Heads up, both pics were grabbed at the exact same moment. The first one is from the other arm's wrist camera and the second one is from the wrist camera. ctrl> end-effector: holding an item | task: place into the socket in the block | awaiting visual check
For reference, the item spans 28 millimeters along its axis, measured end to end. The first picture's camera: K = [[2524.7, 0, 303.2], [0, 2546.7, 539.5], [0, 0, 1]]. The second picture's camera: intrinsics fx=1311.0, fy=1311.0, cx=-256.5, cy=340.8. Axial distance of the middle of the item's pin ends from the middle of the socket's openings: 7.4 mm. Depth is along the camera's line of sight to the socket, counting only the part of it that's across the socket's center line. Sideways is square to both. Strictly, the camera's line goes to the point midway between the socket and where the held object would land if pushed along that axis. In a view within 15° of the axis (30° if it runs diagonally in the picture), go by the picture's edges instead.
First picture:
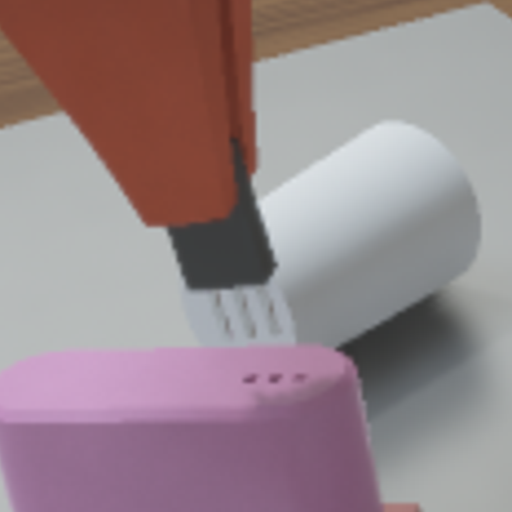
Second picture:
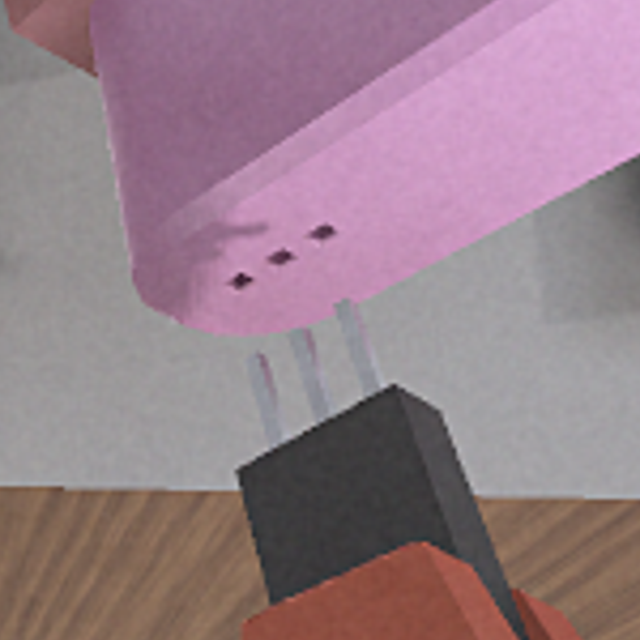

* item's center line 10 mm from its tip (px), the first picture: (230, 270)
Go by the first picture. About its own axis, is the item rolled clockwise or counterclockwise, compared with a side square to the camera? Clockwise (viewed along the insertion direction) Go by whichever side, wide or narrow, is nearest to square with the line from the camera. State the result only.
clockwise
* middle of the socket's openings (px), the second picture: (280, 259)
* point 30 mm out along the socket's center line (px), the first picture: (231, 173)
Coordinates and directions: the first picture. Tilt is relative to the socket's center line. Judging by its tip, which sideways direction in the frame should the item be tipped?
Left
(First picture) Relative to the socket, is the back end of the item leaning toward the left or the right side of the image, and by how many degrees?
Toward the left side, 6 degrees
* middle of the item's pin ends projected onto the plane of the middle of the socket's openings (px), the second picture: (277, 243)
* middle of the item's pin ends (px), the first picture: (252, 336)
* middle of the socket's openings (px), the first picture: (274, 378)
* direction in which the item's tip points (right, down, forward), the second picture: [0.01, -0.78, 0.62]
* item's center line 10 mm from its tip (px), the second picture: (339, 458)
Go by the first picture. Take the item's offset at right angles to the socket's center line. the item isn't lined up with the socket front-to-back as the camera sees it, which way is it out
forward, toward the camera
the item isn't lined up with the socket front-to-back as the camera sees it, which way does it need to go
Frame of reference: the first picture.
back, away from the camera
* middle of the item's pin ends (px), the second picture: (299, 331)
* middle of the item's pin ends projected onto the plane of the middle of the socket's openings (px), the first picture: (262, 385)
